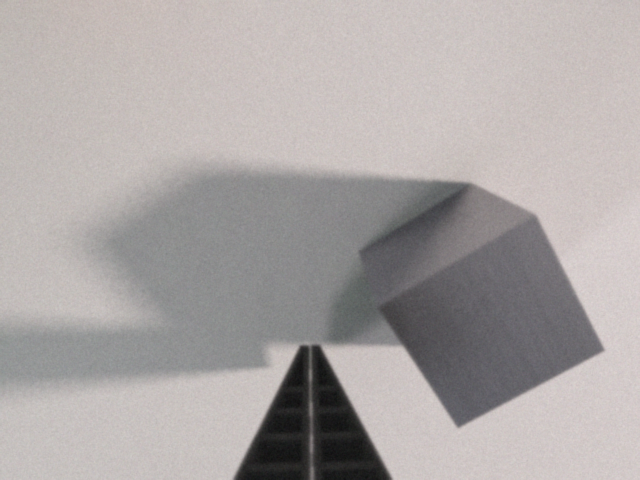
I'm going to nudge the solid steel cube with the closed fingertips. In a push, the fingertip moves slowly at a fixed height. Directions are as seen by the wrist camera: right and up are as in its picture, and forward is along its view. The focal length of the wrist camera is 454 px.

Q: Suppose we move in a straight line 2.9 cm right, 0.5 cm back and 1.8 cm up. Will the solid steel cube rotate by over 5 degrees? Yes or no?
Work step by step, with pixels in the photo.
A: The push goes from (310, 363) to (410, 304).
In the photo, it goes mostly right.
The center of mass is at (465, 294). Projected to the push's height, it's at (452, 279).
The push's line passes through the center of mass.
Pushing right, through the center of mass, slides it with almost no turn.
Answer: No
